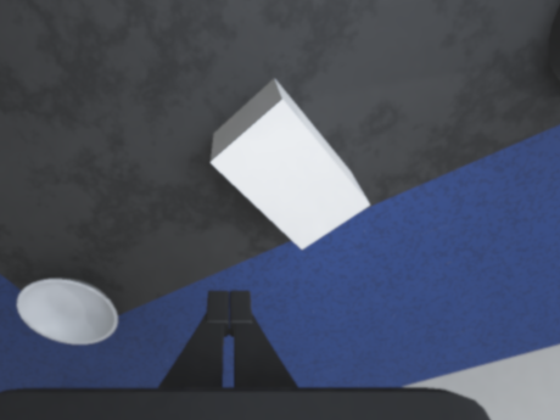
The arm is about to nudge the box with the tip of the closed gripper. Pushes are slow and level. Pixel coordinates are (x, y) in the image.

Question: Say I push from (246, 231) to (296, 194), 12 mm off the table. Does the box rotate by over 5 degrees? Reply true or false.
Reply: true
